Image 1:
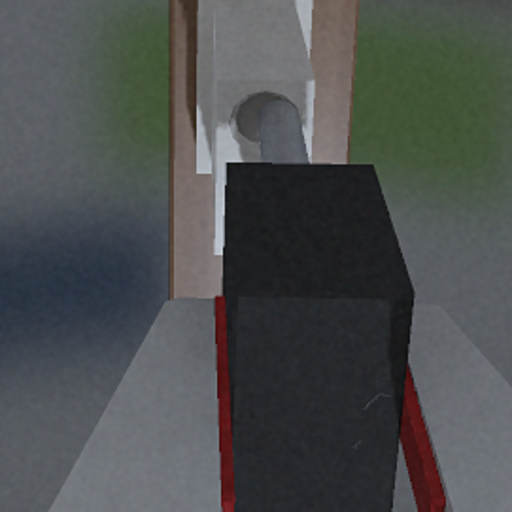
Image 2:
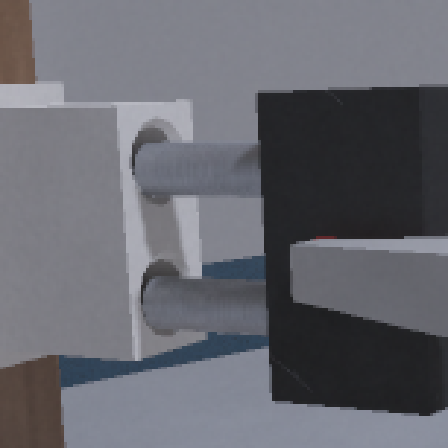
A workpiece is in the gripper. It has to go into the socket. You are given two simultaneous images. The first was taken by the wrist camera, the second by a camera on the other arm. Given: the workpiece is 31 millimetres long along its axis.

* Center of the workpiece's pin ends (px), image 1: (276, 167)
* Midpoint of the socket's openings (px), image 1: (263, 170)
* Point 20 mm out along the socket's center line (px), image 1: (281, 316)
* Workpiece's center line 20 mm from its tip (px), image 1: (297, 313)
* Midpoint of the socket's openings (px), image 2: (163, 228)
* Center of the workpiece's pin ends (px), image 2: (155, 236)
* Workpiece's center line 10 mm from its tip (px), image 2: (248, 238)
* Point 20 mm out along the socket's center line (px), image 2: (354, 233)
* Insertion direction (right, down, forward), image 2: [-0.88, -0.05, 0.46]
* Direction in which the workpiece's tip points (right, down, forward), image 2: [-0.88, -0.04, 0.47]
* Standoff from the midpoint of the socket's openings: 0.2 mm
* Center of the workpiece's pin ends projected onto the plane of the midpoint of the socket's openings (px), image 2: (153, 236)
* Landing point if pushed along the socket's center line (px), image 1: (276, 166)
